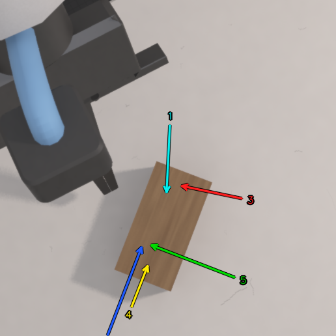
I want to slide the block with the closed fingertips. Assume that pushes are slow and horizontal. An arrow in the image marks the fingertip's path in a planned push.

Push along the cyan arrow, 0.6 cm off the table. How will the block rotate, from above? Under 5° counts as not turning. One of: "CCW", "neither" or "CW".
neither
